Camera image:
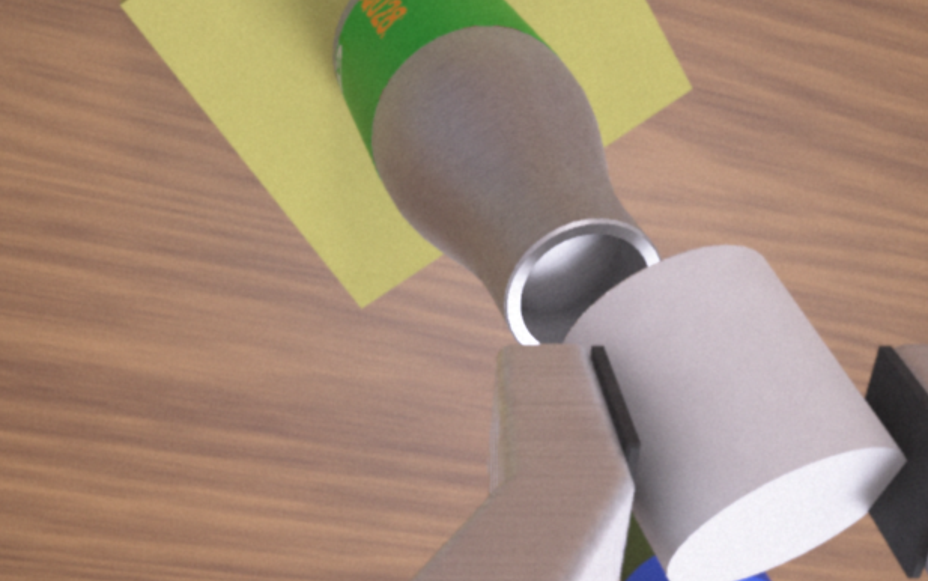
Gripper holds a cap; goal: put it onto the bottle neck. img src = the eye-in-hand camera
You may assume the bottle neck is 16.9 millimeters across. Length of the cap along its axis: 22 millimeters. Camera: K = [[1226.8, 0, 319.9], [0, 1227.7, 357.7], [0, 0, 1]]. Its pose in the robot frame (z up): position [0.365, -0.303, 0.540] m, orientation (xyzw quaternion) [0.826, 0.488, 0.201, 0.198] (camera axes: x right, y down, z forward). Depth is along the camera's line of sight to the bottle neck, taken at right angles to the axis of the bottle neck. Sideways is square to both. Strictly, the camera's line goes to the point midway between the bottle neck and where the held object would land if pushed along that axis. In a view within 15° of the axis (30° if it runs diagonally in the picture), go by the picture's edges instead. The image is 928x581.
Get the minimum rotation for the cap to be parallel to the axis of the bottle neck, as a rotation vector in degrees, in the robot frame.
[1, -25, 0]

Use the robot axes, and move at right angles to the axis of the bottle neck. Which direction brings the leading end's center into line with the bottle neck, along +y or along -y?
-y

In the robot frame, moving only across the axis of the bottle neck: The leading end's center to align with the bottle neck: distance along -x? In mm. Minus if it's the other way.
-2.4

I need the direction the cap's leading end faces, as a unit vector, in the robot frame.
[-0.43, -0.01, -0.90]

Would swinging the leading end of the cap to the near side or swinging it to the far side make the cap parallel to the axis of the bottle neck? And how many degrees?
far side, 25 degrees

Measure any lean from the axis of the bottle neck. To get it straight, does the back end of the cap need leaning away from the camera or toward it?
Toward the camera

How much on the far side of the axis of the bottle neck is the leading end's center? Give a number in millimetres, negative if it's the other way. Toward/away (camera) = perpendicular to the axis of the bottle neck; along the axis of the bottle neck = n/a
-1.7

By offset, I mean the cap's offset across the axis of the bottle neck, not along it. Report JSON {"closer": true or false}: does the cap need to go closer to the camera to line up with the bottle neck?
{"closer": false}
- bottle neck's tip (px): (585, 295)
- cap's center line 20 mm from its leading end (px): (774, 504)
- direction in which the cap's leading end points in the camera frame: [-0.32, -0.78, 0.54]
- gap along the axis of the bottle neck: 12.7 mm
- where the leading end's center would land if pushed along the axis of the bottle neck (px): (614, 259)
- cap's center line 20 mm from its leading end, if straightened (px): (755, 449)
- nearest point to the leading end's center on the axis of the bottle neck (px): (628, 360)
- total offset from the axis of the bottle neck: 4.7 mm
